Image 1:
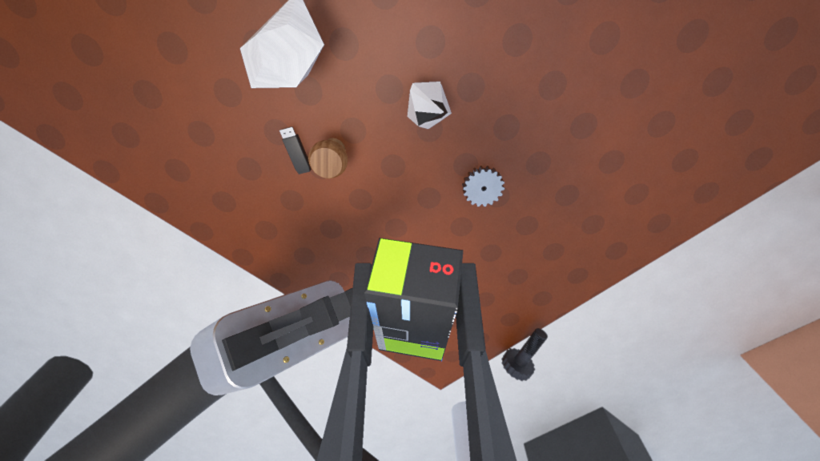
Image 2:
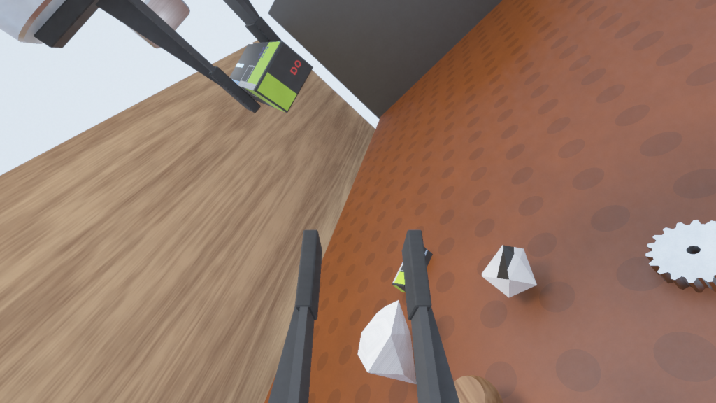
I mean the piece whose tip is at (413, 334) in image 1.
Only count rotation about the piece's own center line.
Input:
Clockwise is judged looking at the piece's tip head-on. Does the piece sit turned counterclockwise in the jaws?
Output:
Yes
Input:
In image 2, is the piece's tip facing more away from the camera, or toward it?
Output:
Toward
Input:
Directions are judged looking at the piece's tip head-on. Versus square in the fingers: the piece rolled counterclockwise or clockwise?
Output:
Counterclockwise
